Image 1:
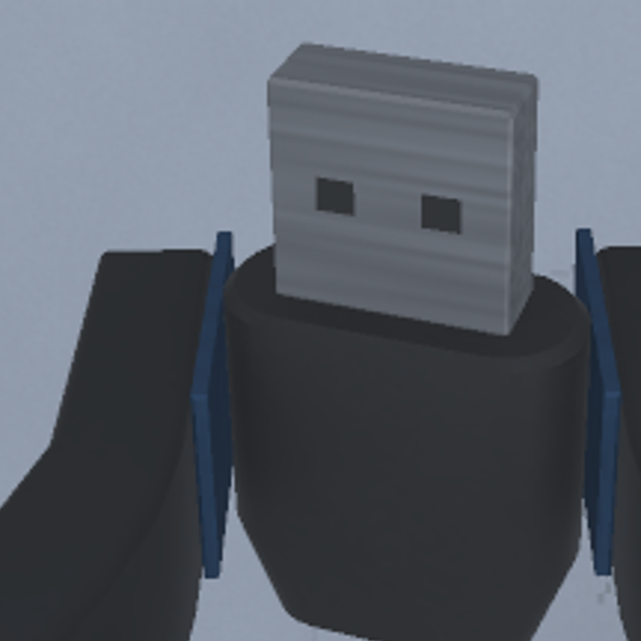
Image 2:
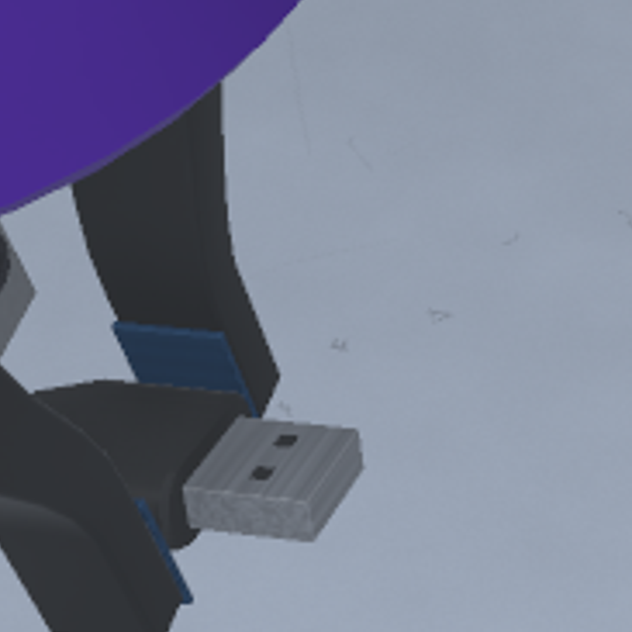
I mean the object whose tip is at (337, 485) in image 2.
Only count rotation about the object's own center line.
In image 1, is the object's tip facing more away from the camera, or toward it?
toward
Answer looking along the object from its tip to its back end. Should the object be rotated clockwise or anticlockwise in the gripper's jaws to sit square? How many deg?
anticlockwise, 19°
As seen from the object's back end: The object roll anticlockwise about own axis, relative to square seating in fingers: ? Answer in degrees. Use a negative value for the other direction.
19
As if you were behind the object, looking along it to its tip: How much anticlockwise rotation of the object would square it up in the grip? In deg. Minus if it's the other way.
-19
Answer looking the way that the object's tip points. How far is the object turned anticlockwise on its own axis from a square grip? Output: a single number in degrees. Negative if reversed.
19
